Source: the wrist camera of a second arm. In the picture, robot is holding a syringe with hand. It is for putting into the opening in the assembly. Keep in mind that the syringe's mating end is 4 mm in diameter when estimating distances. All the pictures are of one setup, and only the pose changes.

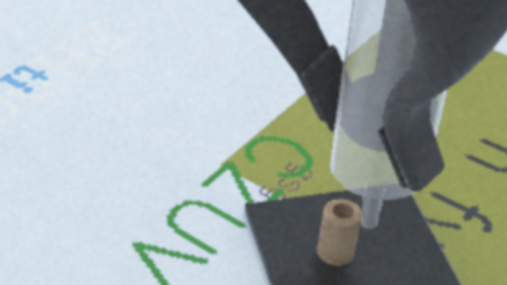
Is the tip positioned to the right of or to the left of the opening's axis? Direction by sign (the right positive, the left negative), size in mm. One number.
+5.5
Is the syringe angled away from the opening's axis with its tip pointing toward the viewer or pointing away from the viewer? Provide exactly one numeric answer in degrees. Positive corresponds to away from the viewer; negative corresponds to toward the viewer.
-1.6

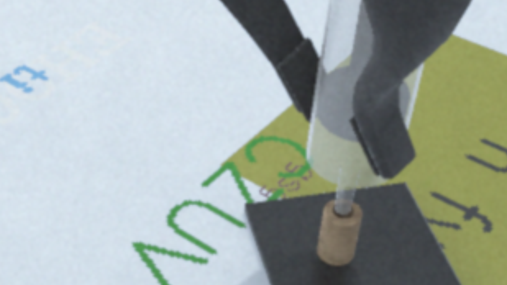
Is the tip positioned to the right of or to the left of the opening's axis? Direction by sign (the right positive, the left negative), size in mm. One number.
-0.2
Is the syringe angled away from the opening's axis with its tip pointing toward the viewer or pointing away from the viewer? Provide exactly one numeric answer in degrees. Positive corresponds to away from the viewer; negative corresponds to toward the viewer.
-0.2

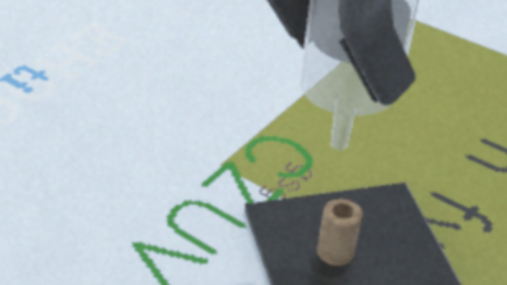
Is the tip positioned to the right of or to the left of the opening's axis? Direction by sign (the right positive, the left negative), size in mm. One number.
-3.2
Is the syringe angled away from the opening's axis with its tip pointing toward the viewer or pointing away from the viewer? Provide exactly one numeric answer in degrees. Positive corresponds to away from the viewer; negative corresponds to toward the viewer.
0.0

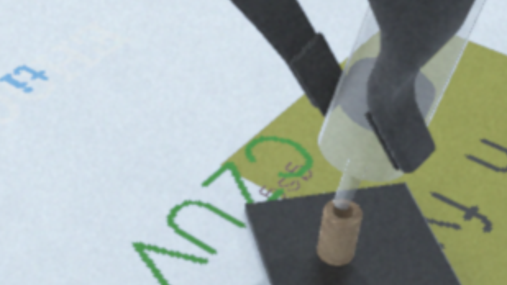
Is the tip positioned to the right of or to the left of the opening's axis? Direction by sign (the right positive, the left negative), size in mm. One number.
-0.7
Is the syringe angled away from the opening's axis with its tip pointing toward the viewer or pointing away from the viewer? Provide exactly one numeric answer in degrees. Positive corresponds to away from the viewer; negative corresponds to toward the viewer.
-3.3

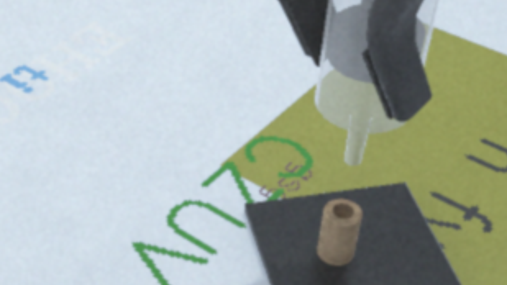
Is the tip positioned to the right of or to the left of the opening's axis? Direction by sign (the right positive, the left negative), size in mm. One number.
0.0
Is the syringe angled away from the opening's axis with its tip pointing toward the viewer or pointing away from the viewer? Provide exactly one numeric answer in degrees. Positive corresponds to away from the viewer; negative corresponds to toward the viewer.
0.0

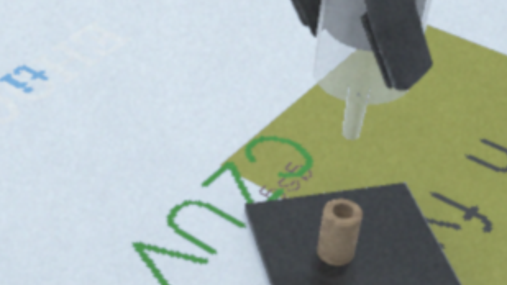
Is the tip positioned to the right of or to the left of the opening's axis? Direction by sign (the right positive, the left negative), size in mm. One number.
-1.3
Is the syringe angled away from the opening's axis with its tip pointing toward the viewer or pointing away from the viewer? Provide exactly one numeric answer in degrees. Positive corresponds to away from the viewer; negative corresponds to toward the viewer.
+0.2

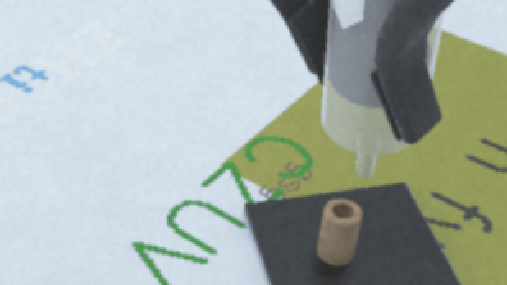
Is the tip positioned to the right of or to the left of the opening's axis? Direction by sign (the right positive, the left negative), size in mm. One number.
+2.7
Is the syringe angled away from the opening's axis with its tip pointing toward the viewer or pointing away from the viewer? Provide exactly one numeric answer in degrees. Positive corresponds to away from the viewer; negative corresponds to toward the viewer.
+6.4

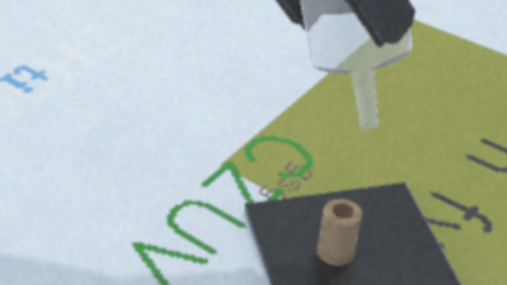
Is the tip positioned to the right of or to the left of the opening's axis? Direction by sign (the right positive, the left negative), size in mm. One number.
+1.9
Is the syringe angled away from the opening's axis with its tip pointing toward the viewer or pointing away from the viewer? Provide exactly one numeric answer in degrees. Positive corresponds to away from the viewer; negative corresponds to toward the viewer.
-12.6
